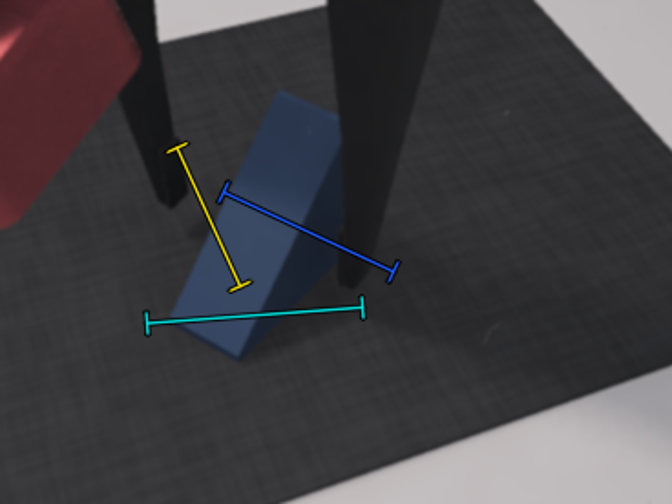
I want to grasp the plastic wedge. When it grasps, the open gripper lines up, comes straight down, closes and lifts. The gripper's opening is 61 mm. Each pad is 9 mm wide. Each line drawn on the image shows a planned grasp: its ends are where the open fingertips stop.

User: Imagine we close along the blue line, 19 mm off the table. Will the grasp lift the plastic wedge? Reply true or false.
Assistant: true
